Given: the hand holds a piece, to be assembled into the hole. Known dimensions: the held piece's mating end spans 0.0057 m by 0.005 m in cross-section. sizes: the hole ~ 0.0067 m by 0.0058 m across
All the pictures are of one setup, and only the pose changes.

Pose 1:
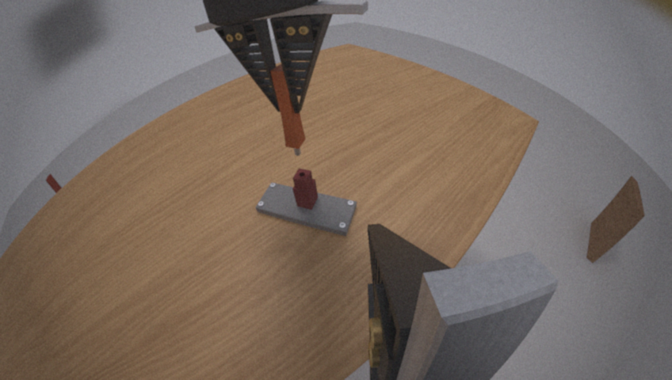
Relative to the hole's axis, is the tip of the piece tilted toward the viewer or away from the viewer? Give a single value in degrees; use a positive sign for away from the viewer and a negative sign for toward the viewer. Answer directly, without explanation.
0
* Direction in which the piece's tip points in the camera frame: [0.04, 0.66, 0.75]
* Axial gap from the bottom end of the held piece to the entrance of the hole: 25.5 mm

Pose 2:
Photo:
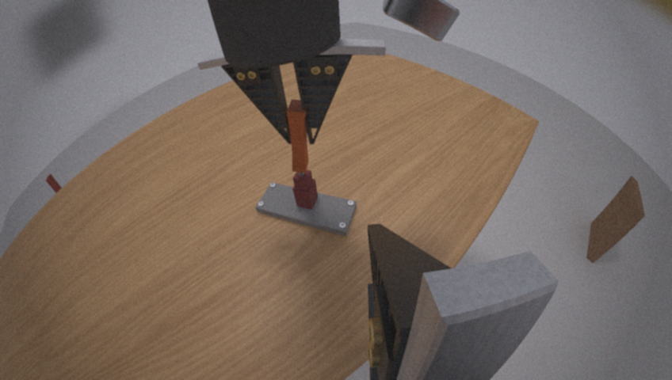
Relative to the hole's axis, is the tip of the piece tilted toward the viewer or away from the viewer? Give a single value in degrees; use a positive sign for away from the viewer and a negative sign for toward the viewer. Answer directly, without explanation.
+10
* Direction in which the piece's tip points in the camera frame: [-0.08, 0.54, 0.84]
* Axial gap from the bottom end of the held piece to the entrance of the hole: 1.9 mm

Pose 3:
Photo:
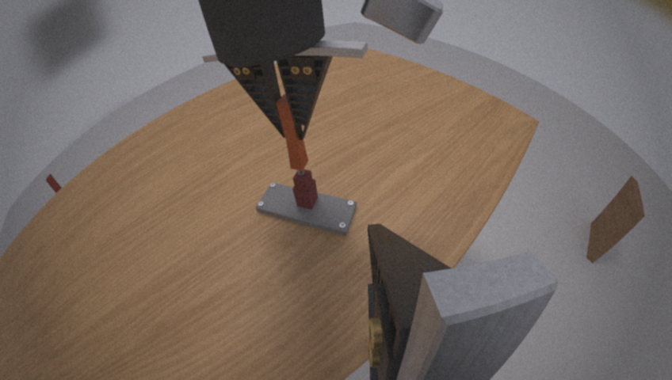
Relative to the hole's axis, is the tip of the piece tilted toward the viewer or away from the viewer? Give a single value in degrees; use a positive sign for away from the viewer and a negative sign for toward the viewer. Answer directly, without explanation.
0
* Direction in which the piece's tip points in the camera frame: [0.04, 0.66, 0.75]
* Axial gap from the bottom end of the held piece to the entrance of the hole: 0.1 mm

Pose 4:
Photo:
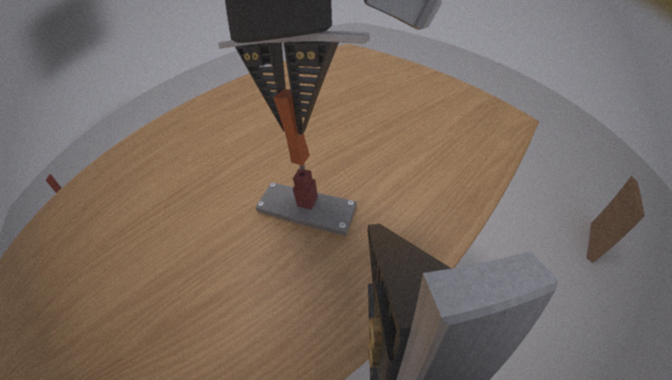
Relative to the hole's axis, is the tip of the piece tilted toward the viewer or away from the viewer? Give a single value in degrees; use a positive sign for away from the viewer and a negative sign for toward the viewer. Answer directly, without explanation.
+2
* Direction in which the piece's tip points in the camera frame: [0.07, 0.63, 0.77]
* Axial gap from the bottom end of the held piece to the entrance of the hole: 4.2 mm

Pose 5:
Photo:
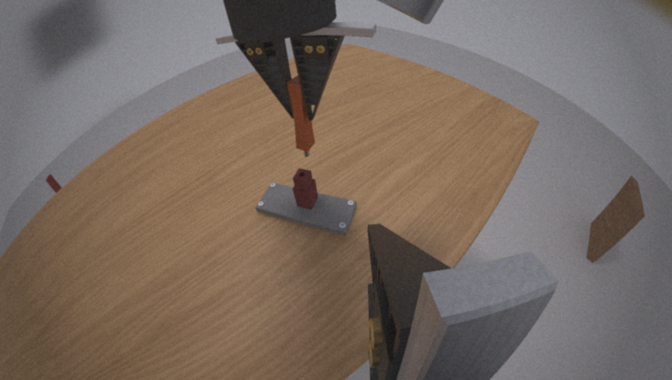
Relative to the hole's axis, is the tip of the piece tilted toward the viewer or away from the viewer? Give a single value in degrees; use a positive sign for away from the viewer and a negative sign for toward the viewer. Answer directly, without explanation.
+3
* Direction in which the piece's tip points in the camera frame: [0.00, 0.63, 0.78]
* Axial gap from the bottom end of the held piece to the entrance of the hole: 9.5 mm

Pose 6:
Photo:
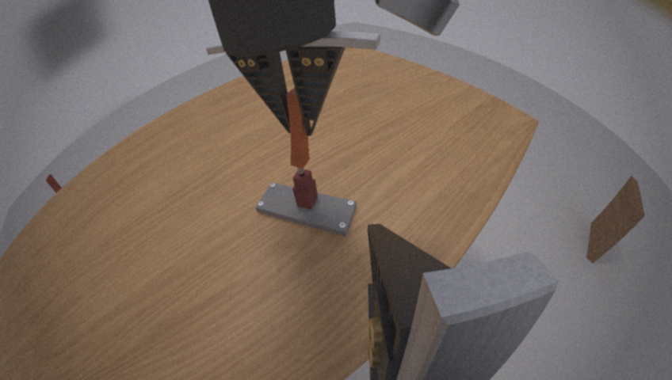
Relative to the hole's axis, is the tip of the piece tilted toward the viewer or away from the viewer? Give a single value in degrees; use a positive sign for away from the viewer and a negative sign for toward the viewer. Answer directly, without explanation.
0
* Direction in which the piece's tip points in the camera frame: [-0.07, 0.68, 0.73]
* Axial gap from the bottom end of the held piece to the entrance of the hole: 6.6 mm

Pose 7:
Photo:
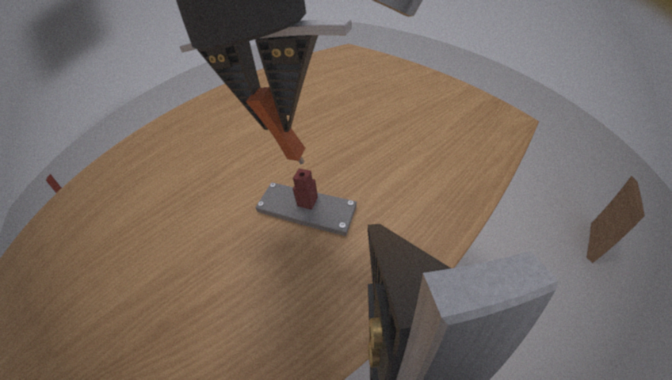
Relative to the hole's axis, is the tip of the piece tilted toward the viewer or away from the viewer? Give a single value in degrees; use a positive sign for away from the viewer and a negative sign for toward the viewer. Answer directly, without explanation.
+7
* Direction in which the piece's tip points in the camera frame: [0.28, 0.49, 0.82]
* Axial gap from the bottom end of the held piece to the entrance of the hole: 17.3 mm

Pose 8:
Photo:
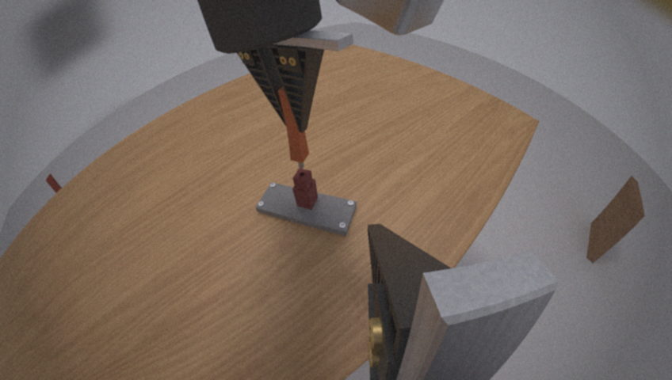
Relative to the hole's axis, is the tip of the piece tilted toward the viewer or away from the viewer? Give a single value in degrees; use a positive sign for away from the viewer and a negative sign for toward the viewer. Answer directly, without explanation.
0
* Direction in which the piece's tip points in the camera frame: [0.02, 0.67, 0.74]
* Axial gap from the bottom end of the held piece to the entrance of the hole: 8.5 mm
